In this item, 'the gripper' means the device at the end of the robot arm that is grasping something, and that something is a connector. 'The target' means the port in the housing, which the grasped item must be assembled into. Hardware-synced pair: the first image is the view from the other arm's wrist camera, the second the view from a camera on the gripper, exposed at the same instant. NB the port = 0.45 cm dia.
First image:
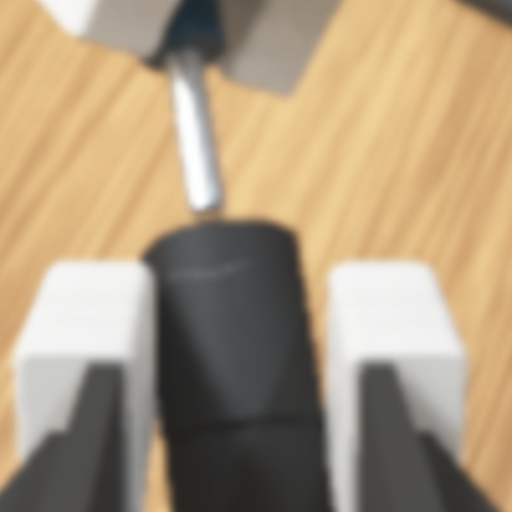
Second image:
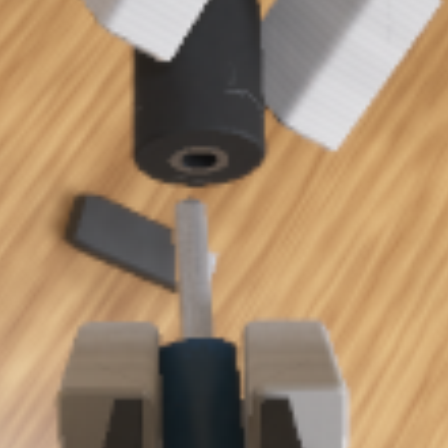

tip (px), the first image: (209, 216)
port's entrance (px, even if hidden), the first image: (219, 247)
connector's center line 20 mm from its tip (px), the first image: (180, 36)
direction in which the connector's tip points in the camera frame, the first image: [0.16, 0.94, -0.29]
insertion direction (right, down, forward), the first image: [0.13, 0.94, -0.31]
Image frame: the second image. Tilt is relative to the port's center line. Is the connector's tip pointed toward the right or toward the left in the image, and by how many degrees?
Toward the left, 2°
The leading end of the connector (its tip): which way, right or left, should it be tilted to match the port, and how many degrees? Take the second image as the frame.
Right, 2°
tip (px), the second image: (188, 203)
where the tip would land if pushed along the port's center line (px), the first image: (215, 257)
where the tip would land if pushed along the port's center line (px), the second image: (188, 169)
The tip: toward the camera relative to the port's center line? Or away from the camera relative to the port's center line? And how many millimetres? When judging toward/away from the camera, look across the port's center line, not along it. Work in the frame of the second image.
away, 2 mm
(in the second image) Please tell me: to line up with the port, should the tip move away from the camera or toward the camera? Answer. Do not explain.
toward
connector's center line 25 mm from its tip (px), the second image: (201, 409)
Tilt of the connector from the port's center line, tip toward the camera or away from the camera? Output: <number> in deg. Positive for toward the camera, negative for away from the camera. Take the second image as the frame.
0
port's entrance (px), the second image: (199, 160)
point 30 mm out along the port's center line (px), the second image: (206, 410)
